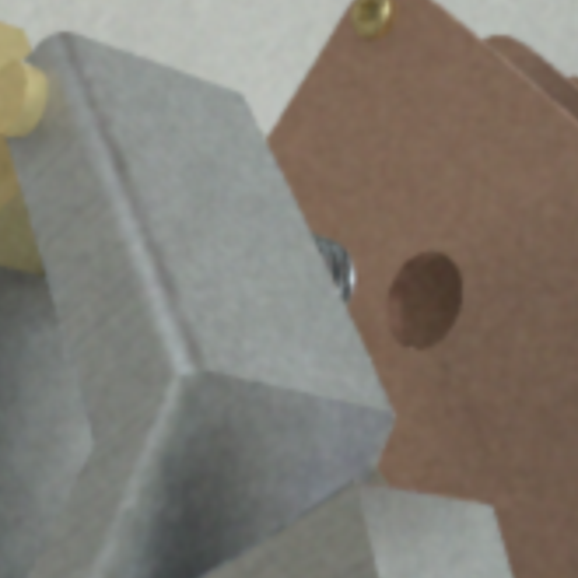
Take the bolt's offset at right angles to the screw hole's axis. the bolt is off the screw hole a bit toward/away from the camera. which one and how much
away, 2 mm

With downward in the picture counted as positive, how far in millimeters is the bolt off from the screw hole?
+2 mm

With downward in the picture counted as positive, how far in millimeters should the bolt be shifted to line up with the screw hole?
-2 mm
